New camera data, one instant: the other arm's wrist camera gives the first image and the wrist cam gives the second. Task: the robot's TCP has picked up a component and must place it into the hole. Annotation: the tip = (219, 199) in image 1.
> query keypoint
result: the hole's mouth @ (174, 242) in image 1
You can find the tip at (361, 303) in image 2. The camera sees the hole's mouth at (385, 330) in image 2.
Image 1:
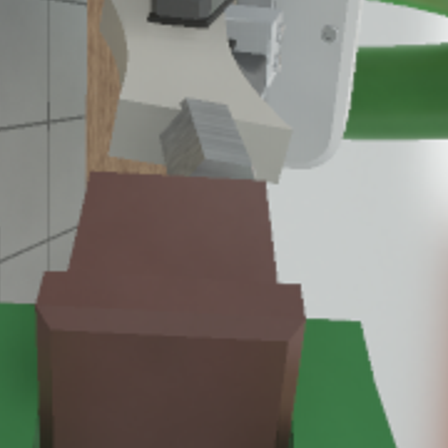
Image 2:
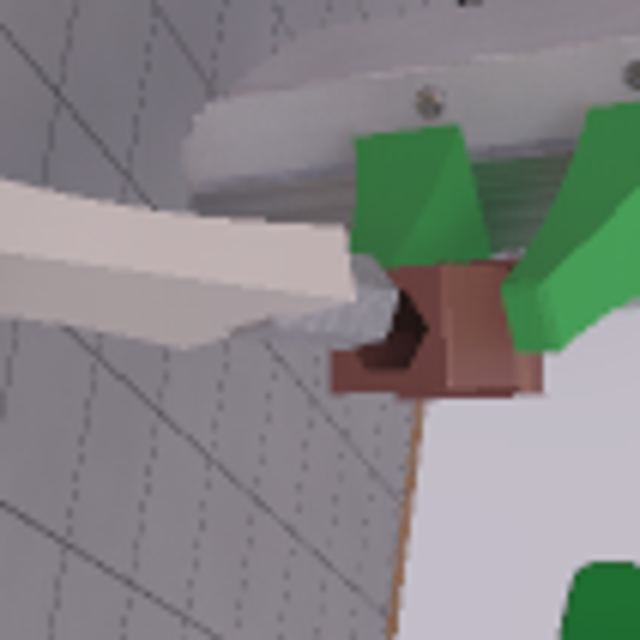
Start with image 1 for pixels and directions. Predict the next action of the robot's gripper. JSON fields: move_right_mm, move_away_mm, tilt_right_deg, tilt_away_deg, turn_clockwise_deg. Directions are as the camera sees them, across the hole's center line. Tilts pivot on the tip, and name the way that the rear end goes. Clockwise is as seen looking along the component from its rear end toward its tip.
{"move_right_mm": -4.9, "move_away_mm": -3.2, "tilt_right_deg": 6, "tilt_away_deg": -4, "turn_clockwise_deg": 9}

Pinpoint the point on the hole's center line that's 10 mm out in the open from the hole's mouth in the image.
(177, 198)

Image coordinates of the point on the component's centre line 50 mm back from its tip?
(180, 79)

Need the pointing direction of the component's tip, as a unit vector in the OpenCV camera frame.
[0.11, 0.47, -0.88]

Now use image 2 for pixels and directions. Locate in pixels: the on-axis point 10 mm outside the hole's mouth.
(349, 330)

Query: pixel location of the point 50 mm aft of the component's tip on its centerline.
(78, 264)

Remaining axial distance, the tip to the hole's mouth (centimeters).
1.60 cm

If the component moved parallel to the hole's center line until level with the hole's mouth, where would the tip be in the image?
(420, 305)

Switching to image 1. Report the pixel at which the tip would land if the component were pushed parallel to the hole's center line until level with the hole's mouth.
(221, 269)

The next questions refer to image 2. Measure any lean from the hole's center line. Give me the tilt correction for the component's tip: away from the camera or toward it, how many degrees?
Away from the camera, 7°

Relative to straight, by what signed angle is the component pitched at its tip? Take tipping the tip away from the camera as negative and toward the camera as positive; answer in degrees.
+7°

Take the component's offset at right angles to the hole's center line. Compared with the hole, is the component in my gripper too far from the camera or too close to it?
It's too close to the camera.

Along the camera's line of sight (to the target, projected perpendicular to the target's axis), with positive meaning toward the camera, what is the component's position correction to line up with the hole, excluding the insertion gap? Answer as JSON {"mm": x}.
{"mm": -4.8}
